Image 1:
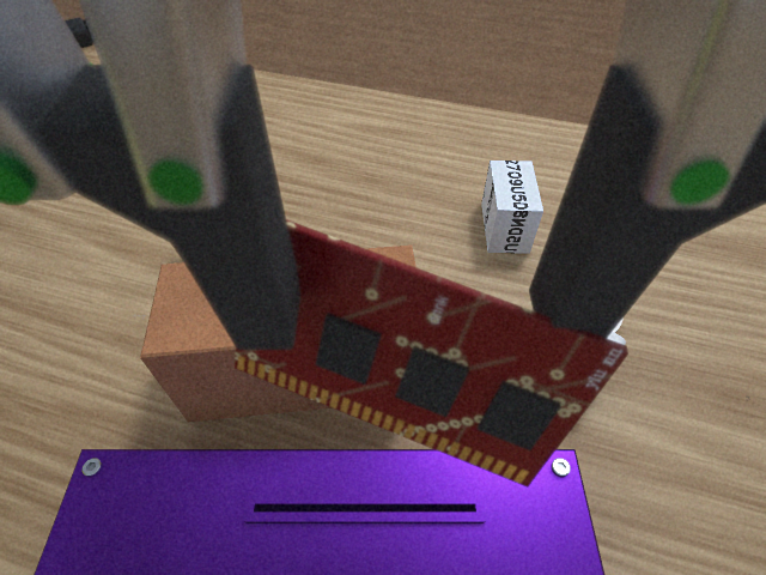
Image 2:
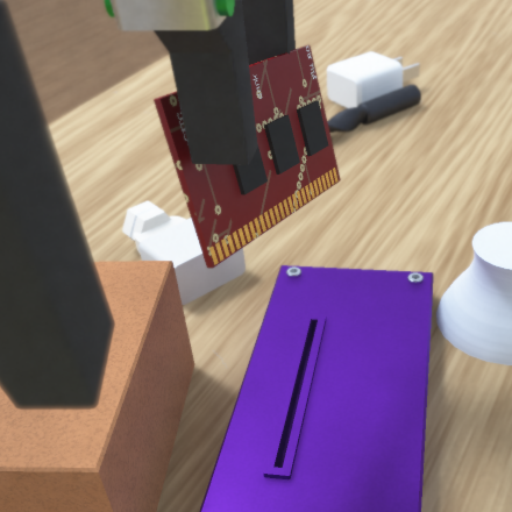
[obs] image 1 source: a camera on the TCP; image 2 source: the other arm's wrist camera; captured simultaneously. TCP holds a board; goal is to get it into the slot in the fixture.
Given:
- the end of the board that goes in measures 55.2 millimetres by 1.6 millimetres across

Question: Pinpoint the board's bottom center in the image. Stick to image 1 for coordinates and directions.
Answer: [377, 423]
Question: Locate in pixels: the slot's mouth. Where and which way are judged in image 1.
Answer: [365, 507]
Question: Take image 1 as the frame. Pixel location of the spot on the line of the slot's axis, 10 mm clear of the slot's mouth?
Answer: [363, 495]
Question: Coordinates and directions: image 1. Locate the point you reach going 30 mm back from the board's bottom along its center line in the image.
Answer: [424, 293]
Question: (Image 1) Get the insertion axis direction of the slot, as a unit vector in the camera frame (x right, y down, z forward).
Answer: [0.00, 0.62, 0.79]
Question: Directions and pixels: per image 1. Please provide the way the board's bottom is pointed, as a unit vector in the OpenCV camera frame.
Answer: [-0.23, 0.76, 0.61]
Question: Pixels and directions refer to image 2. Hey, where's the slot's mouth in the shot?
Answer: [298, 385]
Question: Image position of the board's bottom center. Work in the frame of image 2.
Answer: [282, 219]
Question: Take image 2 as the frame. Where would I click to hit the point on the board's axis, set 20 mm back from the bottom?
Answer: [258, 131]
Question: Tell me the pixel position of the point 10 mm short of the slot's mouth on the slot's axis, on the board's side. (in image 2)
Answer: [295, 357]
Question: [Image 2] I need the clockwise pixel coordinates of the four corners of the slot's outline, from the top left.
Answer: [310, 319], [317, 320], [282, 466], [273, 466]
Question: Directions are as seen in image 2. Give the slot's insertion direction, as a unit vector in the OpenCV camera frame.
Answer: [0.06, 0.77, 0.64]
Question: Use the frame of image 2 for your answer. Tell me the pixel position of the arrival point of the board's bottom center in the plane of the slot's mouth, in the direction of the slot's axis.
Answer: [296, 374]
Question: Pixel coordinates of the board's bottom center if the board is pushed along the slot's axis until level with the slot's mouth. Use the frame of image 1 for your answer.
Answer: [380, 503]
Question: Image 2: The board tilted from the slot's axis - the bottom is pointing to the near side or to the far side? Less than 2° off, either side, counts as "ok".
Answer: near side
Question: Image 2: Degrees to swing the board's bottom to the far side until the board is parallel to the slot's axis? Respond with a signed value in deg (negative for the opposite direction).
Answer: 16
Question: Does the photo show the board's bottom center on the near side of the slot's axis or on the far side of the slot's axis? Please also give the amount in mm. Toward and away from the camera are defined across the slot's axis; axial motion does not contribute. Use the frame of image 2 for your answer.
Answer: far side, 4 mm
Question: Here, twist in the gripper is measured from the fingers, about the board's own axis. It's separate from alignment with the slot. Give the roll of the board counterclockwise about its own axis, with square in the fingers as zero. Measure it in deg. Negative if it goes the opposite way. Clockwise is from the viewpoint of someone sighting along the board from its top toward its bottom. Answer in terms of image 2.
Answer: -17
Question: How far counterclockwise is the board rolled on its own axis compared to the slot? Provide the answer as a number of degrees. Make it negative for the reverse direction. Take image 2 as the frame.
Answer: -19
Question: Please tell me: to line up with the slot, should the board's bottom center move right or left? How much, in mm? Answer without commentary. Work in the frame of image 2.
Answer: 0 mm
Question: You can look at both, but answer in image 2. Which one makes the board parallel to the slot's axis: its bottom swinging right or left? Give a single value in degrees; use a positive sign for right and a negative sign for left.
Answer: -9
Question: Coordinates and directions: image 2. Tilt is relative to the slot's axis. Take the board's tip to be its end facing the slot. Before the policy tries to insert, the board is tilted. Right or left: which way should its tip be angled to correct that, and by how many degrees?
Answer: Left, 9 degrees
